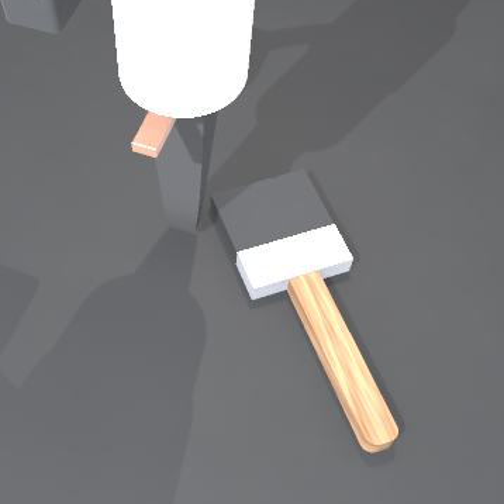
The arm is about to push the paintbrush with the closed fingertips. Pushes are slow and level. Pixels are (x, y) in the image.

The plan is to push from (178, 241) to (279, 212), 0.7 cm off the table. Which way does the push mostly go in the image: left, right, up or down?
right

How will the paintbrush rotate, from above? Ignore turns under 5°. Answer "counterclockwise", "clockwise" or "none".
clockwise
